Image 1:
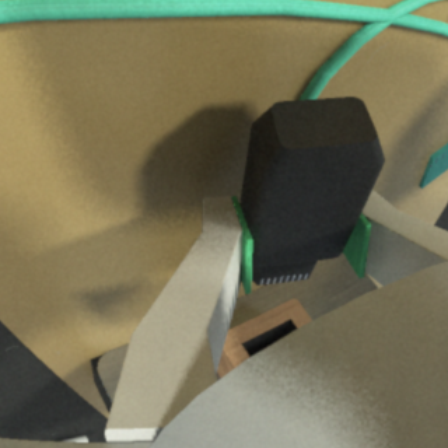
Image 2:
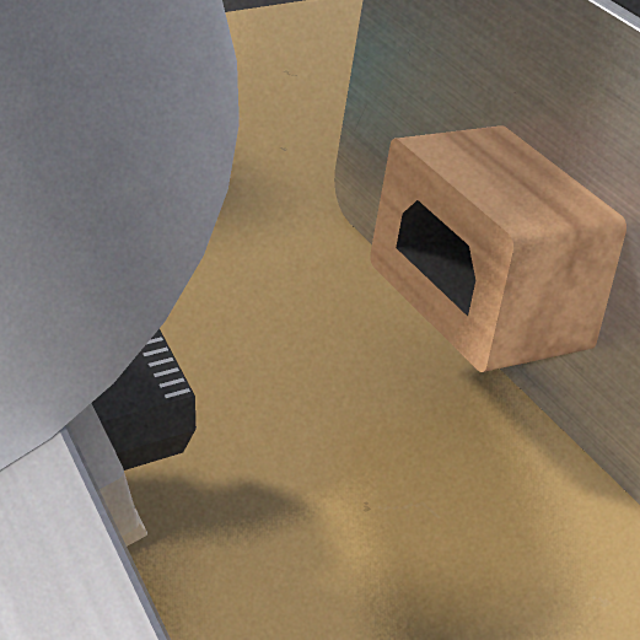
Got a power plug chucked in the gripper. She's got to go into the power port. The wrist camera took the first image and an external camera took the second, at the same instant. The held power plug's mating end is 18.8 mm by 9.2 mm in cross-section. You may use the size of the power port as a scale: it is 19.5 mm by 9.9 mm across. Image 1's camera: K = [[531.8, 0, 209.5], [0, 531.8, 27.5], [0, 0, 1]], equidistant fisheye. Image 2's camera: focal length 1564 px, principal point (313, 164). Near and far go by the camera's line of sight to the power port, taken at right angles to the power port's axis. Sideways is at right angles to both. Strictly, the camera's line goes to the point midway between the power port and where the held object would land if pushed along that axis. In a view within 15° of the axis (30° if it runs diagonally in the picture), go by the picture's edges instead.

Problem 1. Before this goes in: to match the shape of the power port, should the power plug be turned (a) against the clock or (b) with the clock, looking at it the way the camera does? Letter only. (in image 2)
a
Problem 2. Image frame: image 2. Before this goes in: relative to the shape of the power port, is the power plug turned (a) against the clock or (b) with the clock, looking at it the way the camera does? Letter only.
b
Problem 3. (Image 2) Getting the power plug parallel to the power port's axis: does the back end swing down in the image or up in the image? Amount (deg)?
up, 3.6°
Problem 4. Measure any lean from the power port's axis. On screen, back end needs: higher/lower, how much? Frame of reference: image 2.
Higher, 3.6°
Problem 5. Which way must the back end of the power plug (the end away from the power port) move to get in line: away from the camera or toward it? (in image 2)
Away from the camera
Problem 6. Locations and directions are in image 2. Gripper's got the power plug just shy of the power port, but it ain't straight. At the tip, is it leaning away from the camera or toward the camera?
Away
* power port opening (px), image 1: (274, 342)
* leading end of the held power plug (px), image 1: (279, 267)
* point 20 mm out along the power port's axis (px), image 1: (290, 319)
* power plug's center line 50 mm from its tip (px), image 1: (317, 145)
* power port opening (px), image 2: (436, 251)
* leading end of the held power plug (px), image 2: (163, 373)
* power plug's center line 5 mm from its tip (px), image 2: (129, 382)
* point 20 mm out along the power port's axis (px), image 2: (316, 271)
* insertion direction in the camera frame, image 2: [0.87, -0.11, 0.49]
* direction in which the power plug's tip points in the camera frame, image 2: [0.82, -0.16, 0.56]
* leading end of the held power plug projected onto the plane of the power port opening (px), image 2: (448, 318)
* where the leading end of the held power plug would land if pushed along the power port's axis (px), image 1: (247, 331)
